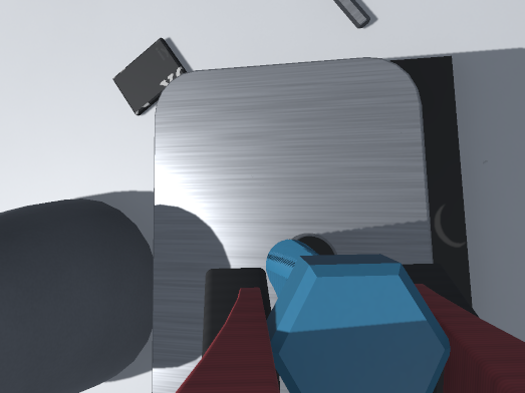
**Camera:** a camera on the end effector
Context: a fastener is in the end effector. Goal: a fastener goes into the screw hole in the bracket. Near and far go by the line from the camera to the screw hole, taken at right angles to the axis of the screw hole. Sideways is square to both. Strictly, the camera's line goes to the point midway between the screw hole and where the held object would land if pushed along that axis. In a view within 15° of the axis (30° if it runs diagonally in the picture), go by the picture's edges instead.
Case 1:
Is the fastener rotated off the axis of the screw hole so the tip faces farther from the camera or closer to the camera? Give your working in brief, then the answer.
Tip at [290, 264]
50 mm back along its center line: [322, 304]
If it were straight, that would be at [212, 301]
The difference has a component of 93.1 px closer to the camera
At about 5.96 px/mm, that's 93.1 / 5.96 = 15.6 mm
Its tail end leans asin(15.6 / 50) = 18° that way, so its tip points farther from the camera
So: farther
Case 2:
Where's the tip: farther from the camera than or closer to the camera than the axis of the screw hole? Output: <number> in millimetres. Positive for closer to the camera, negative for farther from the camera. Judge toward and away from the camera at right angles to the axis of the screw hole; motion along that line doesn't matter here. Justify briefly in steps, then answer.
Tip at [290, 264], screw hole at [309, 263]
Gap along the axis ≈ 3.3 mm
Pushed straight in, it lands at [293, 262]
Its miss has a component of 14.0 px farther from the camera
Scale that way ≈ 4.06 px/mm
Offset = 14.0 / 4.06 = 3.4 mm
So: -3.4
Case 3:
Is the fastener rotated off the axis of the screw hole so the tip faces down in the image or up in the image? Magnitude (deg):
up, 9 degrees
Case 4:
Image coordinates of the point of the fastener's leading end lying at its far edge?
[268, 276]
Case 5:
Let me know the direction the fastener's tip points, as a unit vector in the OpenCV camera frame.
[-0.01, 0.19, 0.98]
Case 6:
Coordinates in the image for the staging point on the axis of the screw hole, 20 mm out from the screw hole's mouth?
[288, 275]
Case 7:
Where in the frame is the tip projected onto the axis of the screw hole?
[306, 265]
